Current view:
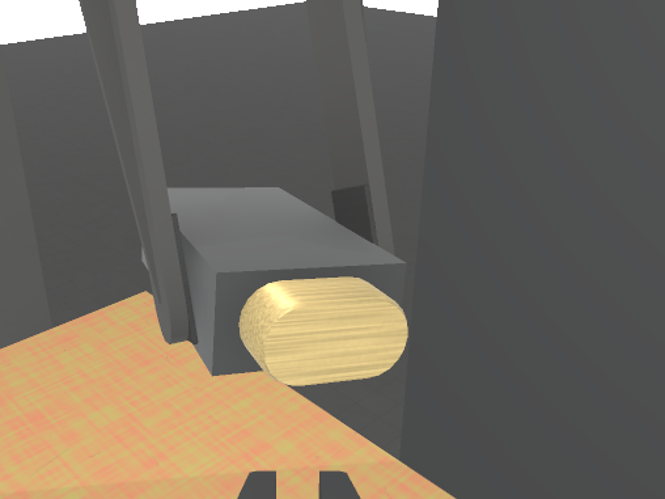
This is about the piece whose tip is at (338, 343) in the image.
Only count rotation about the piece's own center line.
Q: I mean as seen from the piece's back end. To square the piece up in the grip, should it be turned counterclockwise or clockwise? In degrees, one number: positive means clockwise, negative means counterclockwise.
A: 8

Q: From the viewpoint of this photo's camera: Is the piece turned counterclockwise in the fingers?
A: No

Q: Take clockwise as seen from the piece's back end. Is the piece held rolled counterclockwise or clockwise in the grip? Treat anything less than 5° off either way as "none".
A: Counterclockwise
